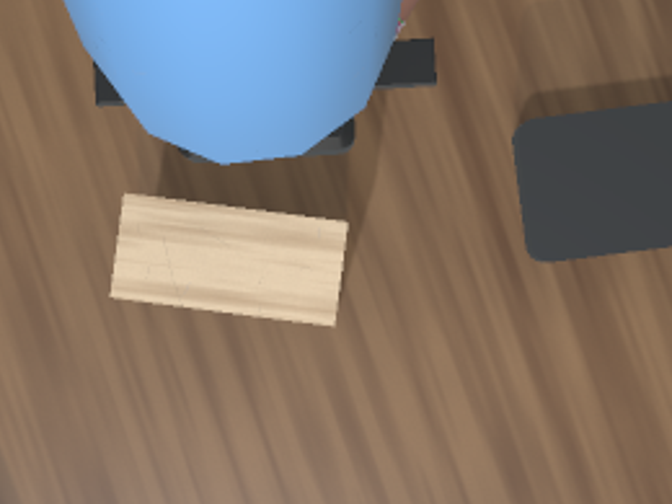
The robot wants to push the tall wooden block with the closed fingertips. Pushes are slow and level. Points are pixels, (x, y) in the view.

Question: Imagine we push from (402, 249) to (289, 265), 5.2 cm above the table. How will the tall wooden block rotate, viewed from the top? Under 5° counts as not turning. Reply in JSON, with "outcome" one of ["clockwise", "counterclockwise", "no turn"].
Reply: {"outcome": "no turn"}
